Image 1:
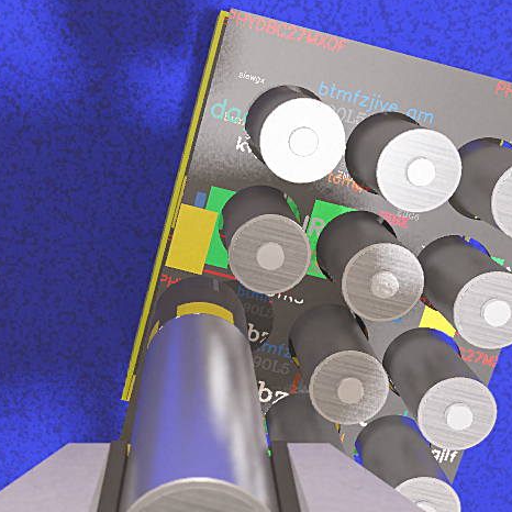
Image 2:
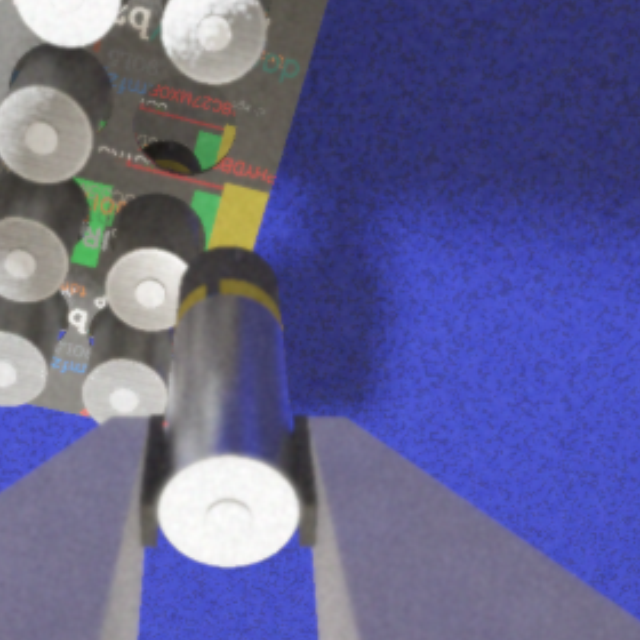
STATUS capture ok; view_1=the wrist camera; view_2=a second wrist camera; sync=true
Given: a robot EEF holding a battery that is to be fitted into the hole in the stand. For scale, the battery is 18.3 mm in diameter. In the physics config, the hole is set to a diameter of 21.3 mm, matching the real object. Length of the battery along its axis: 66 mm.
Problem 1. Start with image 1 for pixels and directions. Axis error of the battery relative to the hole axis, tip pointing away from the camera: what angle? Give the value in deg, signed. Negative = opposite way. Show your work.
Tip at [198, 319]
50 mm back along its center line: [198, 472]
If it were straight, that would be at [198, 472]
The difference has a component of 0.0 px farther from the camera
At about 7.16 px/mm, that's 0.0 / 7.16 = 0.0 mm
Its rear end leans asin(0.0 / 50) = 0° that way
So: 0

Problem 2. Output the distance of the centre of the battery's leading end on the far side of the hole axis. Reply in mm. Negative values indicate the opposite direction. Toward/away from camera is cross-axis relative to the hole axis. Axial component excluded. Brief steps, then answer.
Image 1: tip at [198, 319], hole at [233, 318]
Image 2: tip at [228, 290], hole at [185, 127]
Let g be the gap along the axis, d the offset away from image 1's camera, and s the offset to the right in image 1
s ≈ -7.8 mm
In image 1 it looks -0.6 mm out along the axis: 0.38 g + 0.92 d + 0.05 s = -0.6
In image 2 it looks 27.7 mm out along the axis: 0.31 g - 0.93 d + 0.19 s = 27.7
Solving: g = 41.7 mm, d = -17.5 mm
So: -17.5
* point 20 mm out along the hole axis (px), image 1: [237, 351]
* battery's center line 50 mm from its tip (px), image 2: [228, 448]
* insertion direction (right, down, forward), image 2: [0.00, -0.55, 0.84]
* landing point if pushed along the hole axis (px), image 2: [228, 203]
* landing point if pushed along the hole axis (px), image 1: [199, 257]

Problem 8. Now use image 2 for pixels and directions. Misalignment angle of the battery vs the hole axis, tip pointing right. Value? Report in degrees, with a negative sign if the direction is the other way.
0
